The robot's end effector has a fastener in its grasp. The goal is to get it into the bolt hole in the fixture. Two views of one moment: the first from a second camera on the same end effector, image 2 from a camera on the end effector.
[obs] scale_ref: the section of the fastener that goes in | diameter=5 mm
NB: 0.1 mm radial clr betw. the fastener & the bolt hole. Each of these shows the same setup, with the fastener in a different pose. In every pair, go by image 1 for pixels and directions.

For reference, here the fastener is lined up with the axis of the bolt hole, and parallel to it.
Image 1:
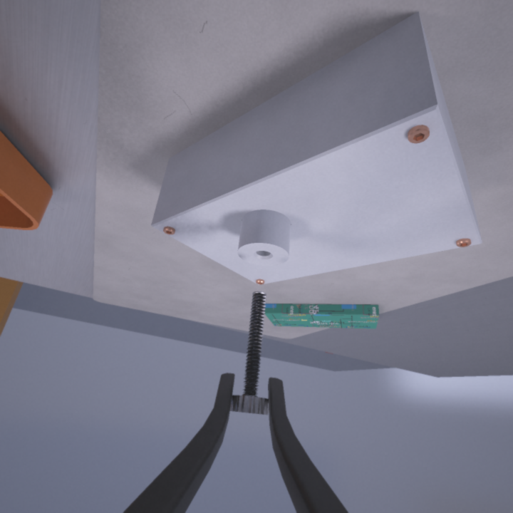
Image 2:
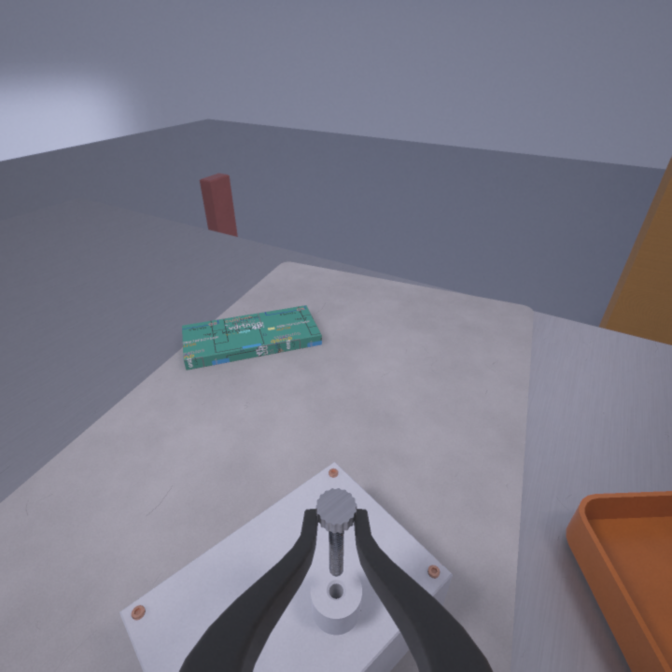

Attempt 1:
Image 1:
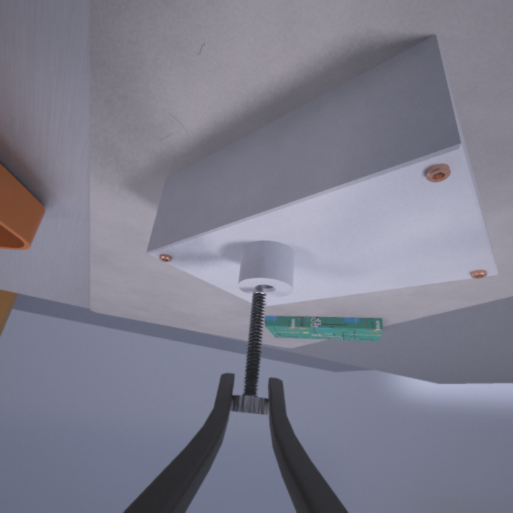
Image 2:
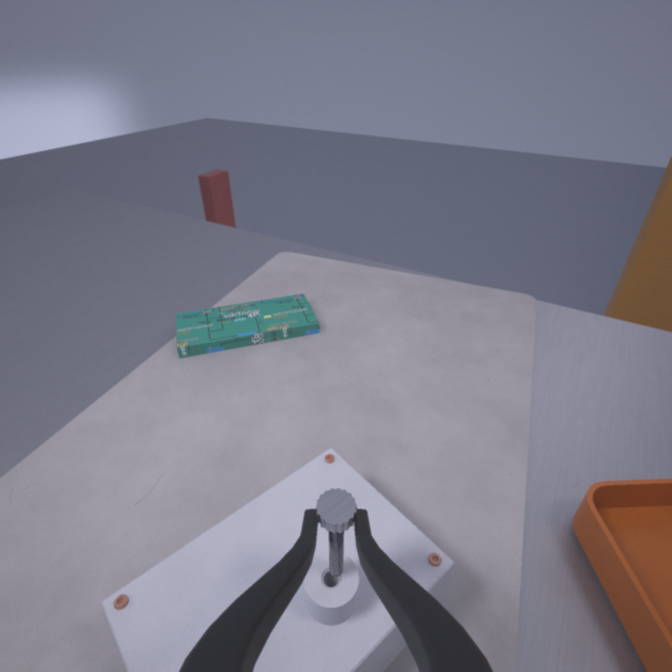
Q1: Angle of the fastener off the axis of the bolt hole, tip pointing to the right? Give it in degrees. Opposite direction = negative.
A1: 0

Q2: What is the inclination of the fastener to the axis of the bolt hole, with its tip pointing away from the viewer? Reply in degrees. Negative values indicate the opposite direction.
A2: 0

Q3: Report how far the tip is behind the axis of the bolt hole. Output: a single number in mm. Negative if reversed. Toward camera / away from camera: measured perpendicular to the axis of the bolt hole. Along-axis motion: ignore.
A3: 2.0

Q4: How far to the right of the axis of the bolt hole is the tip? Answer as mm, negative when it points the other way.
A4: -1.8
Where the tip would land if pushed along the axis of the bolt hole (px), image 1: (259, 289)

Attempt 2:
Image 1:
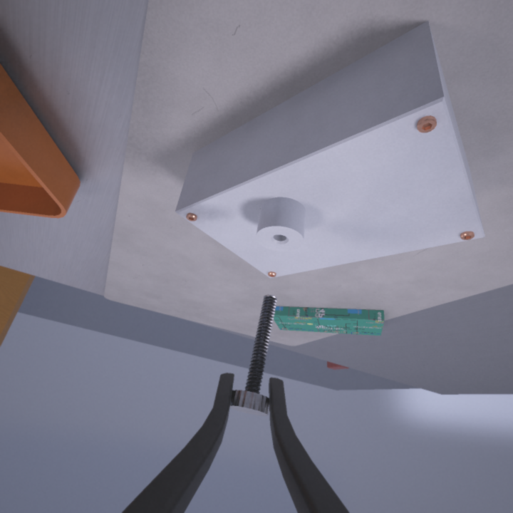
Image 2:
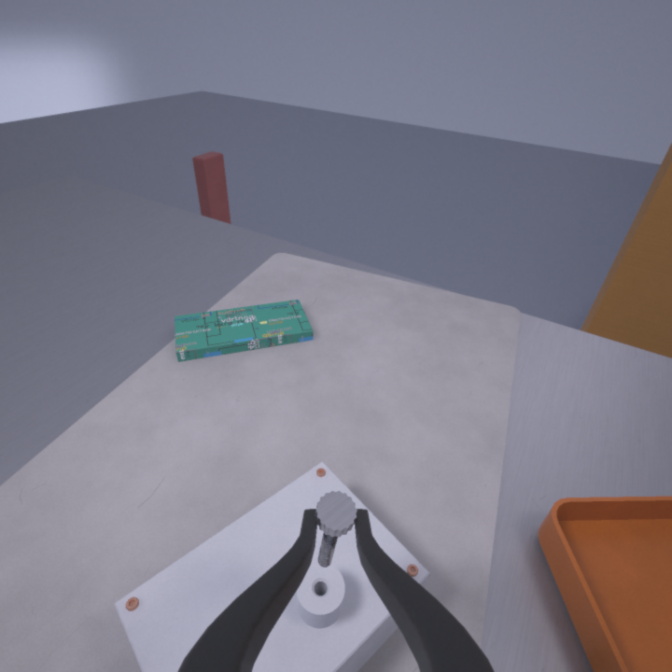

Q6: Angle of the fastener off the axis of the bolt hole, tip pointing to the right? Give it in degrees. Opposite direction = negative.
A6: 4

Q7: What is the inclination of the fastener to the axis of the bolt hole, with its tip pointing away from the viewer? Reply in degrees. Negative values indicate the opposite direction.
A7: 4

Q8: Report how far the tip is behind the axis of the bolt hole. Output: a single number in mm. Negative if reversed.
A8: -1.3

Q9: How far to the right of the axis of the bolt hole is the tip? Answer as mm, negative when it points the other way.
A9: -0.8
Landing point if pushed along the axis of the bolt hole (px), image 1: (277, 237)

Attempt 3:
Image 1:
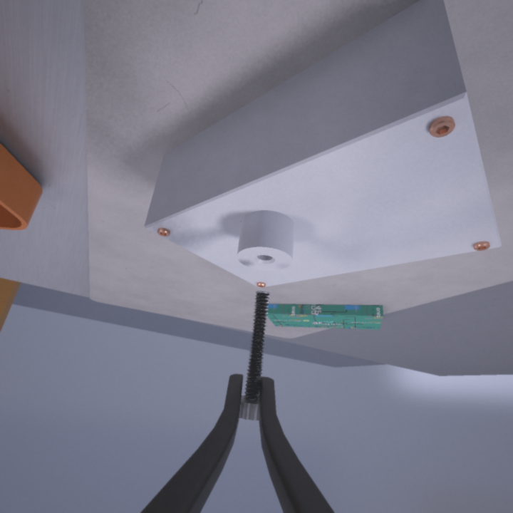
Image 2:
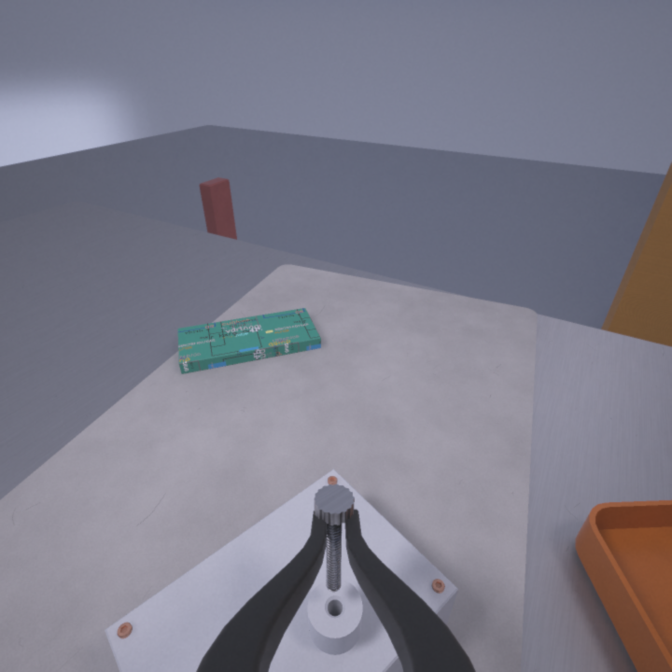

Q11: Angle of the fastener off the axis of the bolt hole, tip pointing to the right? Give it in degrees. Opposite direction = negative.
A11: 1

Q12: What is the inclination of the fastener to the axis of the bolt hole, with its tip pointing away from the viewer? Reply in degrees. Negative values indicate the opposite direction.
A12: -12

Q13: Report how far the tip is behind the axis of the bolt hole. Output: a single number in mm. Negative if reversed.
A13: 1.8

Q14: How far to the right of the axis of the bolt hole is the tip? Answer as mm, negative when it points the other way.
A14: 0.4
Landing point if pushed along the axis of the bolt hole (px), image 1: (265, 261)
